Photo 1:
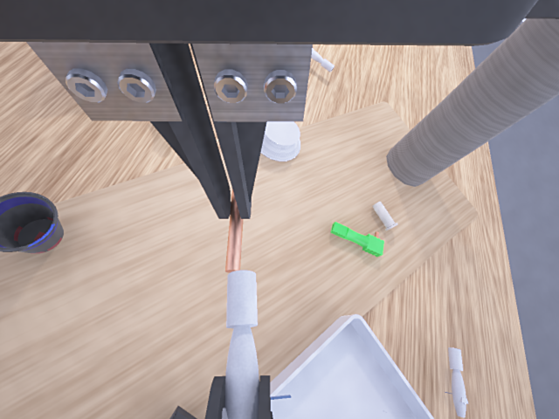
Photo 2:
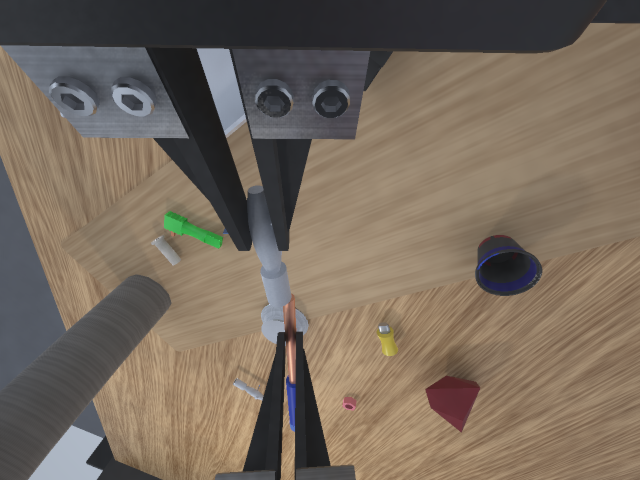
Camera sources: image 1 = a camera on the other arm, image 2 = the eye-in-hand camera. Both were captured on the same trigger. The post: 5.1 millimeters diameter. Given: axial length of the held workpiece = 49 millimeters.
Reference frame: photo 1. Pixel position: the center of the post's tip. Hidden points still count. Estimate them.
x=232, y=271

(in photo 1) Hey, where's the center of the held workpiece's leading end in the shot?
x=241, y=274

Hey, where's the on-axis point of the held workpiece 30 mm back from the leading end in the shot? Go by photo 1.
x=242, y=380

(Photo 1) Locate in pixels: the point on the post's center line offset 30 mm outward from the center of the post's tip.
x=224, y=374

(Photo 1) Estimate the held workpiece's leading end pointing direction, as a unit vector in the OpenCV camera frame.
[-0.08, -0.86, 0.51]

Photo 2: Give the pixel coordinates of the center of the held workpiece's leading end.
x=279, y=297

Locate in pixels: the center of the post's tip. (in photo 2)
x=288, y=297

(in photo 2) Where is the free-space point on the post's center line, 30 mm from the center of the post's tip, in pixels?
x=284, y=236

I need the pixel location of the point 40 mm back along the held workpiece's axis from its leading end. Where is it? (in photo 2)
x=261, y=214

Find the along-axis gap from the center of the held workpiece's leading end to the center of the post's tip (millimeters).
1 mm

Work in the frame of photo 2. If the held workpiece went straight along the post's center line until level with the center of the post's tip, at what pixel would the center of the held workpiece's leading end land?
x=279, y=300

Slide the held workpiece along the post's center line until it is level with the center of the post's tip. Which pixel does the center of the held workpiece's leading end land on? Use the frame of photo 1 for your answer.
x=242, y=270

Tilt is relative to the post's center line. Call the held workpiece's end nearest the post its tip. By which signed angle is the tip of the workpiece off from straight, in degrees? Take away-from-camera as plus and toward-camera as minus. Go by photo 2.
+4°

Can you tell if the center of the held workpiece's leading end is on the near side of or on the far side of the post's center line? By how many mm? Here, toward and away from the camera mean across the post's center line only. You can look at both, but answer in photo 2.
Near side, 1 mm

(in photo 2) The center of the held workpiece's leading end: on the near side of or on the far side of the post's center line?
Near side

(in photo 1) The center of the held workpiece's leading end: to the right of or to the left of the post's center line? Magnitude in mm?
Right, 3 mm
